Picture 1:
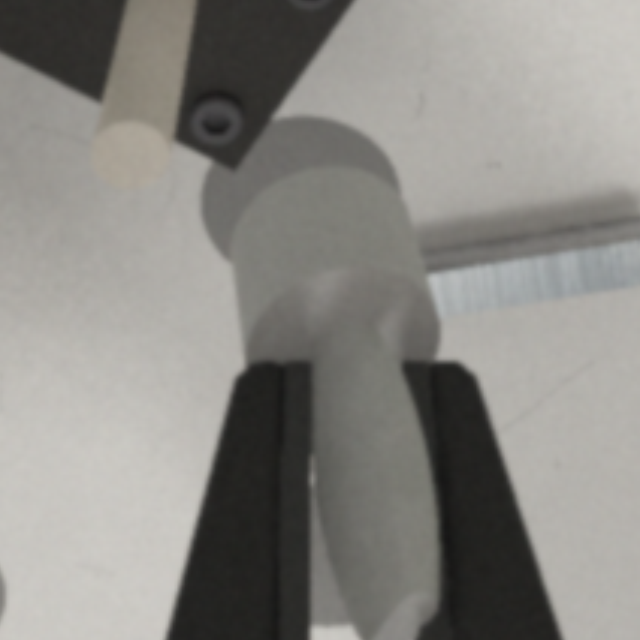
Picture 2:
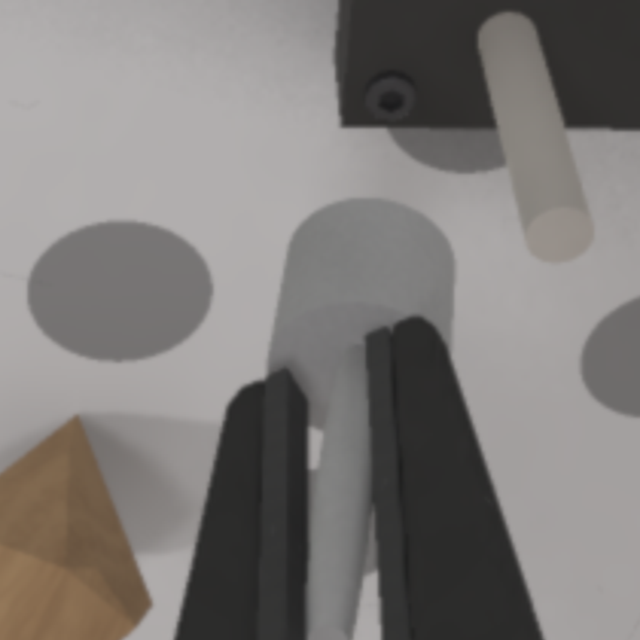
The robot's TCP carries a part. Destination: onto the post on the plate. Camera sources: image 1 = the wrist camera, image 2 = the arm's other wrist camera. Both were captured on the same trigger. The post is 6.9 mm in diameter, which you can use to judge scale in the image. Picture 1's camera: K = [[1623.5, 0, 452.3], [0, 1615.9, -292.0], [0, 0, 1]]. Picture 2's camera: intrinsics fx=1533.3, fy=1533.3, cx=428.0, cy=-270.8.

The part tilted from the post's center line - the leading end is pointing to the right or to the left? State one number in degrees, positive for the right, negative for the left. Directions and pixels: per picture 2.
+9.0
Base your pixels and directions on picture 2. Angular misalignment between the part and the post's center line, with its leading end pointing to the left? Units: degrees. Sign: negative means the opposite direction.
-9.0
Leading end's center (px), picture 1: (321, 239)
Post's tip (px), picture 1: (130, 155)
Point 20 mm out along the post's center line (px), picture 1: (99, 304)
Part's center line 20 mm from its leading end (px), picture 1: (356, 408)
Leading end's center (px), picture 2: (371, 262)
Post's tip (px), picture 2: (560, 235)
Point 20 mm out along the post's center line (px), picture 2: (603, 398)
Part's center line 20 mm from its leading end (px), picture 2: (351, 434)
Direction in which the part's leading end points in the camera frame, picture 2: [0.05, -0.40, 0.91]
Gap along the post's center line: 1.4 mm
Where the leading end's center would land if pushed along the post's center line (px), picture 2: (370, 252)
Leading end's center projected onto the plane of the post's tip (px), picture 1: (321, 229)
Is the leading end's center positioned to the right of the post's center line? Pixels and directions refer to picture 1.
Yes
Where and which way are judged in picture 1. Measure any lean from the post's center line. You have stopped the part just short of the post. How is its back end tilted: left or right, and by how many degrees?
Right, 8.6°
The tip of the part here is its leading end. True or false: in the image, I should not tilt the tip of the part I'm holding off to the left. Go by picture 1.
True
